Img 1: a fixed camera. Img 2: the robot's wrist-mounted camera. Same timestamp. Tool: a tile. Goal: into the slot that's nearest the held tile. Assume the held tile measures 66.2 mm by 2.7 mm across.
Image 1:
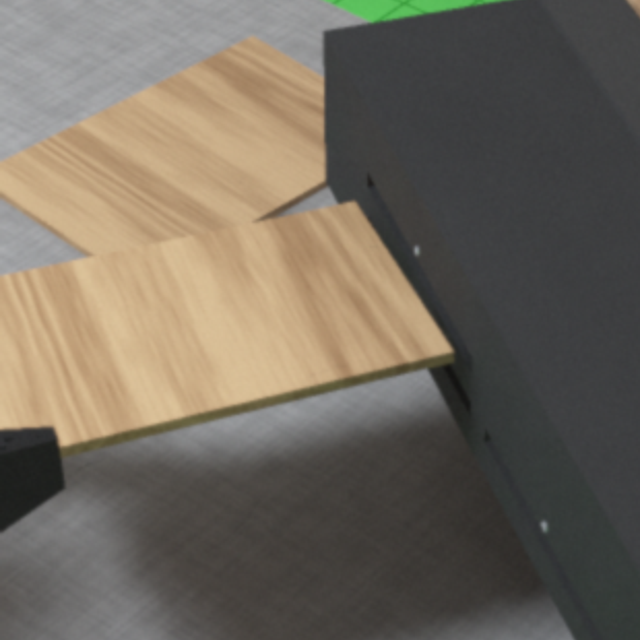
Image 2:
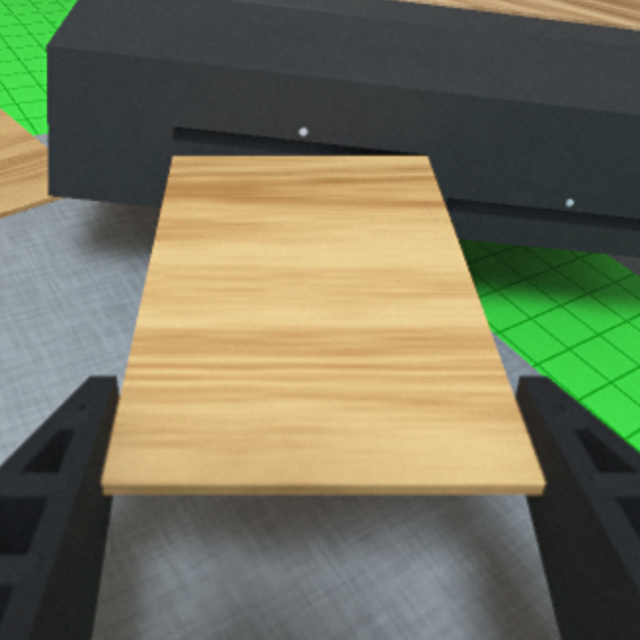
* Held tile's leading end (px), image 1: (402, 277)
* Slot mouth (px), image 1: (417, 268)
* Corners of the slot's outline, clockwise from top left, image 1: (367, 172), (472, 357), (471, 372), (367, 187)
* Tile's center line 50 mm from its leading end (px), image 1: (175, 329)
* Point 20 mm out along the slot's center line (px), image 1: (329, 287)
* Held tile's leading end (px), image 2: (300, 159)
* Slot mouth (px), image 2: (300, 147)
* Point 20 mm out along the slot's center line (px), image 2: (304, 187)
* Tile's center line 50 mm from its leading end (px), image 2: (308, 283)
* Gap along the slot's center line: 3.3 mm
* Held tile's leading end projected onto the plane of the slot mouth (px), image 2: (299, 153)
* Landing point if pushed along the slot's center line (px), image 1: (417, 274)
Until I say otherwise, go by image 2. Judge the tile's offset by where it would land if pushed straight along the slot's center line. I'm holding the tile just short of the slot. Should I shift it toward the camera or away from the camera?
I should shift it toward the camera.
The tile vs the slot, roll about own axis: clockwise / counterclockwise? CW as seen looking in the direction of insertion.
Counterclockwise
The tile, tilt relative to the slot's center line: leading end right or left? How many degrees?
0°
